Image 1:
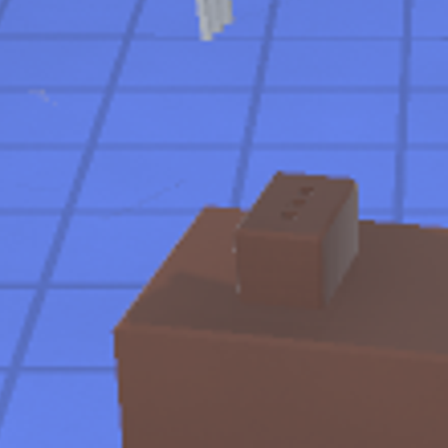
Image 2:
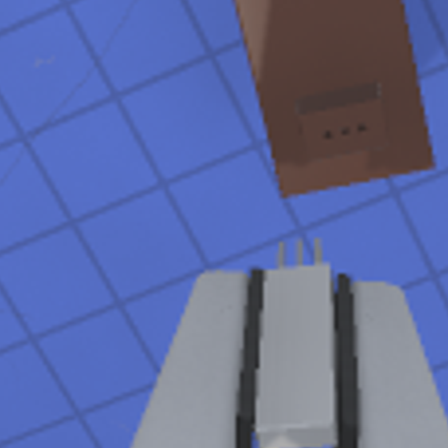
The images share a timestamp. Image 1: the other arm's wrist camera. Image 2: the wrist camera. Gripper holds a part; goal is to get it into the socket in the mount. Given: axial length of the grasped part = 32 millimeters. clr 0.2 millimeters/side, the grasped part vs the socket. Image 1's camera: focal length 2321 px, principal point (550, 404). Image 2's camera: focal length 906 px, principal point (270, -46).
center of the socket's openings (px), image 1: (296, 202)
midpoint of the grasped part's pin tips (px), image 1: (218, 30)
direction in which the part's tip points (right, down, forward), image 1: [0.07, 0.90, 0.43]
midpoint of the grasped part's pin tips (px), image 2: (299, 242)
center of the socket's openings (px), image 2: (344, 132)
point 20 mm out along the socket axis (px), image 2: (354, 203)
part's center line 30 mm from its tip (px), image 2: (296, 426)
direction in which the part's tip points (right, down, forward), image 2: [0.04, -0.36, 0.93]
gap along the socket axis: 12 mm
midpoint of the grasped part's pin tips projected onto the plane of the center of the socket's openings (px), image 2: (298, 198)
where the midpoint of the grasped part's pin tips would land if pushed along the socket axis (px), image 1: (224, 152)
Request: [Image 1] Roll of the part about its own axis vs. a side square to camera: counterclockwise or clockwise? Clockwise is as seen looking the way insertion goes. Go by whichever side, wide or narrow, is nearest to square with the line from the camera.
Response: clockwise
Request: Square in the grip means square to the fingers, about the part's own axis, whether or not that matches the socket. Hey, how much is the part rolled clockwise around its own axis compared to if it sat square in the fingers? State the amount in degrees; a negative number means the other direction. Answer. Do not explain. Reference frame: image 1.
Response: -13
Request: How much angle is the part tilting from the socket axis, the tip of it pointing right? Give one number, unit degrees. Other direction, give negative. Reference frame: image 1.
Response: 5
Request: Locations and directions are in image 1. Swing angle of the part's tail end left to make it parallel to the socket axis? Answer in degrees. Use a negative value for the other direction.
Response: -5
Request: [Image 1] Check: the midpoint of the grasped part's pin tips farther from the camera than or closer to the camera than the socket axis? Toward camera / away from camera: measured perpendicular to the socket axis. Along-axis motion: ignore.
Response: farther
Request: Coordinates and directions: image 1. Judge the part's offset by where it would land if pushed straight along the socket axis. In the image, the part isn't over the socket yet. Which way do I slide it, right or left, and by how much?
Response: Right, 6 mm
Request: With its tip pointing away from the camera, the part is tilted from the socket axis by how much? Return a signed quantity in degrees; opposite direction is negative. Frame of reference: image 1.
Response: -4
